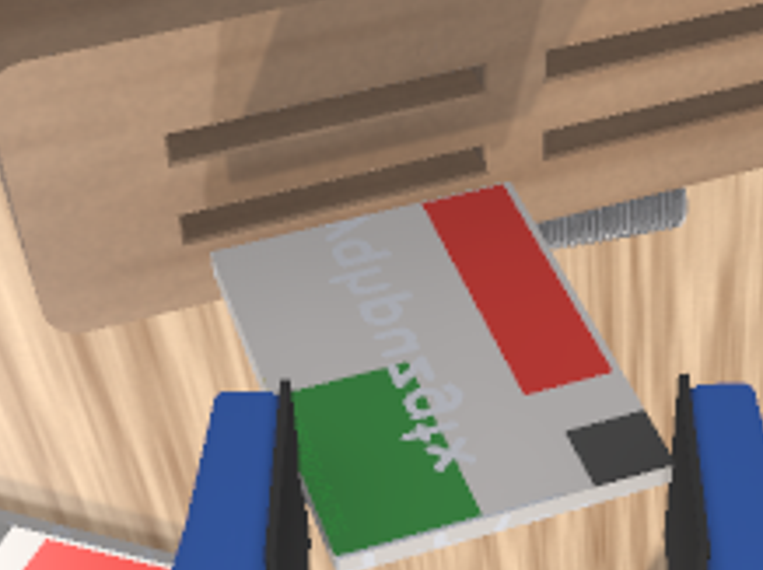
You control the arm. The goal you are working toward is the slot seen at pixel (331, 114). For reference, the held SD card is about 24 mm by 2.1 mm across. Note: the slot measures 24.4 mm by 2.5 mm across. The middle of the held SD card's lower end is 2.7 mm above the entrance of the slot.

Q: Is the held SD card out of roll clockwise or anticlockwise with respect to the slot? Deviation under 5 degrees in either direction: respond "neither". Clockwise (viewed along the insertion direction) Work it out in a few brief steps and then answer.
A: Across its leading end, its midline runs from [211, 261] to [509, 190]
Matched to the slot, that would run from [211, 261] to [509, 190]
So it's rolled about 0°
So: neither

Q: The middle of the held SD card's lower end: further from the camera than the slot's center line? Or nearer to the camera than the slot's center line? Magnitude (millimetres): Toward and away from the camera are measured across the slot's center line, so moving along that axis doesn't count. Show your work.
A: Leading end at [363, 225], slot at [331, 114]
Gap along the axis ≈ 2.7 mm
Pushed straight in, it lands at [352, 203]
Its miss has a component of 89.1 px further from the camera
Scale that way ≈ 10.39 px/mm
Offset = 89.1 / 10.39 = 8.6 mm
So: Further, 8.6 mm

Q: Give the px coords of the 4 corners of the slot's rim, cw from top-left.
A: [167, 136], [485, 66], [486, 93], [172, 164]

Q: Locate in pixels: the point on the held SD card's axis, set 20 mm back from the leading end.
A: [449, 399]

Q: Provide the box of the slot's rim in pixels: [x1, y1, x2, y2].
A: [167, 66, 486, 164]

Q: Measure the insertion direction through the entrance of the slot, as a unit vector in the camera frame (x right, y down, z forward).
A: [-0.36, -0.73, 0.59]

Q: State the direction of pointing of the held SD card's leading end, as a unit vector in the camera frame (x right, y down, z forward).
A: [-0.36, -0.73, 0.59]
